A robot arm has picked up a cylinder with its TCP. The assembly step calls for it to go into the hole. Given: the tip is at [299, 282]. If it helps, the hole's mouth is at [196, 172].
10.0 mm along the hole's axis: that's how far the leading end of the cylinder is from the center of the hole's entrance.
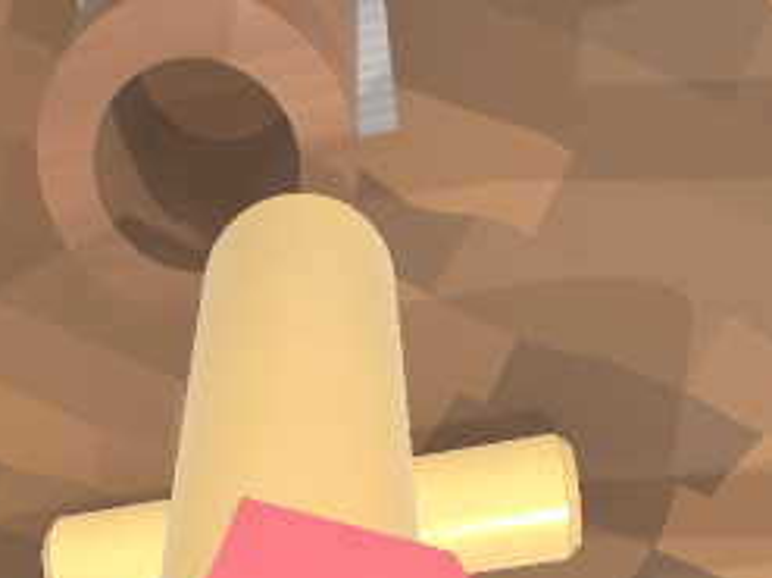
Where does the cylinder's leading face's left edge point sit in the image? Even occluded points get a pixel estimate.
[226, 272]
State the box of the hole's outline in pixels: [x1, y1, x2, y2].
[93, 57, 300, 272]
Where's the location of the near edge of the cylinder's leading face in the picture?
[311, 207]
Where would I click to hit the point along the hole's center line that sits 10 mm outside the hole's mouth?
[187, 219]
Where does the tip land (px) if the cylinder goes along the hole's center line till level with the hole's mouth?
[302, 234]
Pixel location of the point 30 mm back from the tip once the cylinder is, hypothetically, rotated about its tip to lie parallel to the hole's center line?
[287, 466]
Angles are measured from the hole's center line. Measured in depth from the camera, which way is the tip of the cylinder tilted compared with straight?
Away from the camera
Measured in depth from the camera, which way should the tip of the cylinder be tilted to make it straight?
Toward the camera
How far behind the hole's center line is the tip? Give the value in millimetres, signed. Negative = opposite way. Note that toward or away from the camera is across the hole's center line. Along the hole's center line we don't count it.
4.6
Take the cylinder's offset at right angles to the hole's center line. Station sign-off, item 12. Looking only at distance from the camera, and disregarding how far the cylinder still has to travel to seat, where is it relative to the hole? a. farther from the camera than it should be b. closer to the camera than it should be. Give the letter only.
a
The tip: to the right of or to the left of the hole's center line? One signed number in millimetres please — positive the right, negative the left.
11.4
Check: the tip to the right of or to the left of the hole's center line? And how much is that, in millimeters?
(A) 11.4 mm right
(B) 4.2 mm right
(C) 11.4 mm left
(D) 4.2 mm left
A
